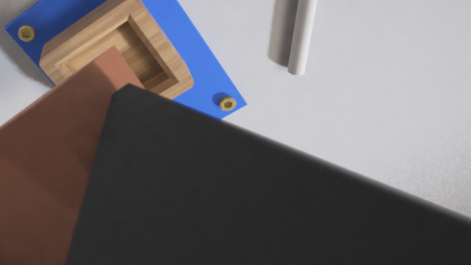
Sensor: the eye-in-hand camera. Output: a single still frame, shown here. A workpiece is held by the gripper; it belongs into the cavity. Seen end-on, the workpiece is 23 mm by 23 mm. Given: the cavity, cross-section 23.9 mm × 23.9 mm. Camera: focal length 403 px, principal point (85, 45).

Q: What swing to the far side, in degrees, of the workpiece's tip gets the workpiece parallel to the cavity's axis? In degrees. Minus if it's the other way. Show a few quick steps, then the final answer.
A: Tip at (105, 104)
30 mm back along its center line: (68, 150)
If it were straight, that would be at (110, 185)
The difference has a component of 31.3 px to the near side
At about 4.02 px/mm, that's 31.3 / 4.02 = 7.8 mm
Its tail end leans asin(7.8 / 30) = 15° that way, so its tip points to the far side
Final answer: -15
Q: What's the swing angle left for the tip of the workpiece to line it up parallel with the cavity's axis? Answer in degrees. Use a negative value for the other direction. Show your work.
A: Tip at (105, 104)
30 mm back along its center line: (68, 150)
If it were straight, that would be at (110, 185)
The difference has a component of 37.8 px left
At about 5.06 px/mm, that's 37.8 / 5.06 = 7.5 mm
Its tail end leans asin(7.5 / 30) = 14° that way, so its tip points right
Final answer: +14
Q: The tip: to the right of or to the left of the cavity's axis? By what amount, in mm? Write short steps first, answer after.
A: Tip at (105, 104), cavity at (117, 73)
Gap along the axis ≈ 19.0 mm
Pushed straight in, it lands at (102, 70)
Its miss has a component of 14.0 px left
Scale that way ≈ 3.23 px/mm
Offset = 14.0 / 3.23 = 4.3 mm
Final answer: 4.3 mm left
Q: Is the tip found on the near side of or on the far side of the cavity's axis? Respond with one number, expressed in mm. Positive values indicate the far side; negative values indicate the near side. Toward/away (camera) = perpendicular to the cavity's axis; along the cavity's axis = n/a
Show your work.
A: Tip at (105, 104), cavity at (117, 73)
Gap along the axis ≈ 19.0 mm
Pushed straight in, it lands at (102, 70)
Its miss has a component of 3.9 px to the near side
Scale that way ≈ 2.86 px/mm
Offset = 3.9 / 2.86 = 1.4 mm
Final answer: -1.4
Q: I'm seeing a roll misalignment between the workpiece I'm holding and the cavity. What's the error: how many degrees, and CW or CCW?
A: 3° CCW
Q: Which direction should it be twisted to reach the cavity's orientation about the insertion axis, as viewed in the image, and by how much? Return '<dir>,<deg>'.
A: clockwise,3
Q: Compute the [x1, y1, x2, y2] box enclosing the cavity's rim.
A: [63, 22, 170, 118]
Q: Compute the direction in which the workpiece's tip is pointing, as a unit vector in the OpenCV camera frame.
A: [0.29, -0.17, 0.94]
